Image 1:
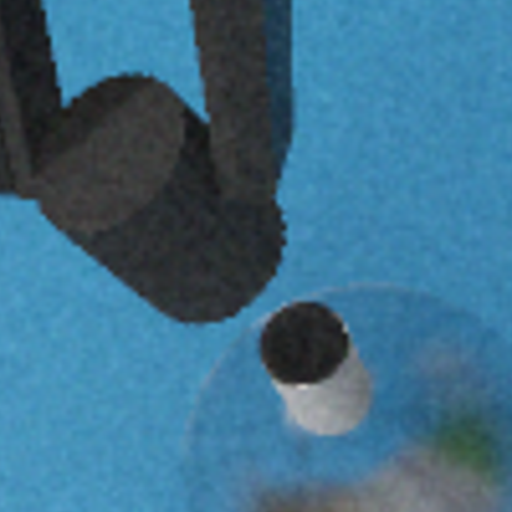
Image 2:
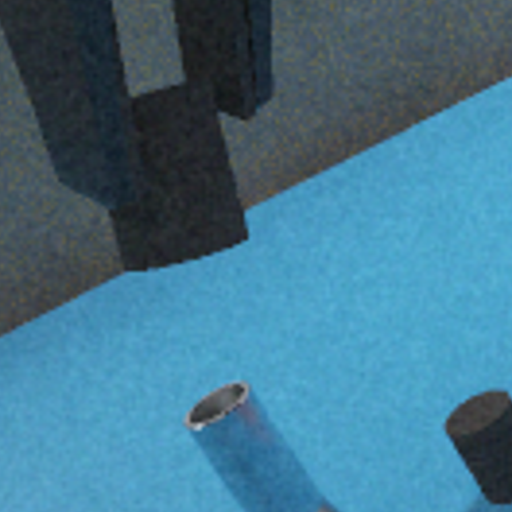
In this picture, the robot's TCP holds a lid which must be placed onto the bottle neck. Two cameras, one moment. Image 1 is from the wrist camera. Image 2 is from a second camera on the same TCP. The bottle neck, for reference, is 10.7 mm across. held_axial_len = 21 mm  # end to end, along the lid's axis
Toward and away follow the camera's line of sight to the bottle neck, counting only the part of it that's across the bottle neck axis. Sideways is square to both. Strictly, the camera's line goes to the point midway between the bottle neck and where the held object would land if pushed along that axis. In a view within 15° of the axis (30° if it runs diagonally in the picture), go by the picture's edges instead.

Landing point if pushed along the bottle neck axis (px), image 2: (261, 374)
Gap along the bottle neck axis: 19.7 mm
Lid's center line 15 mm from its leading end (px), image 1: (140, 183)
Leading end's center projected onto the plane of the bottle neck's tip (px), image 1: (250, 315)
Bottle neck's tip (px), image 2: (216, 403)
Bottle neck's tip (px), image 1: (303, 344)
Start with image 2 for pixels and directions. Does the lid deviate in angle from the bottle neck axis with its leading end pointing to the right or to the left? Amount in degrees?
Left, 15.8°
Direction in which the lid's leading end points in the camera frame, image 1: [0.27, 0.48, 0.83]
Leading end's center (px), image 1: (213, 249)
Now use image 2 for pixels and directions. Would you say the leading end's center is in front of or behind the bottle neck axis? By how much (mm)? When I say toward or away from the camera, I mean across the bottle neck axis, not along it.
Behind, 0.3 mm
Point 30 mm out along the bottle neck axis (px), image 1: (252, 242)
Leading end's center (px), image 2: (187, 253)
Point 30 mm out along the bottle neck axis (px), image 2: (99, 216)
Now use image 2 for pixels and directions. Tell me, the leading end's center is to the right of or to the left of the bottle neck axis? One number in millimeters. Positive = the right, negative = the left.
+7.4
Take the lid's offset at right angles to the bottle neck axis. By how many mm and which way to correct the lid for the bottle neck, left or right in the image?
7.4 mm left
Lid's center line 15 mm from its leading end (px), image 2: (157, 142)
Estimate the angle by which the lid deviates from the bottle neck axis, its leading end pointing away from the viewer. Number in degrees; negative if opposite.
-4.9
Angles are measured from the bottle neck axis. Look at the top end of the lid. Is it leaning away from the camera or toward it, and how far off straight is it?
Away from the camera, 4.9 degrees
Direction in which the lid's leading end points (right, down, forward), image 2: [0.23, 0.97, 0.09]
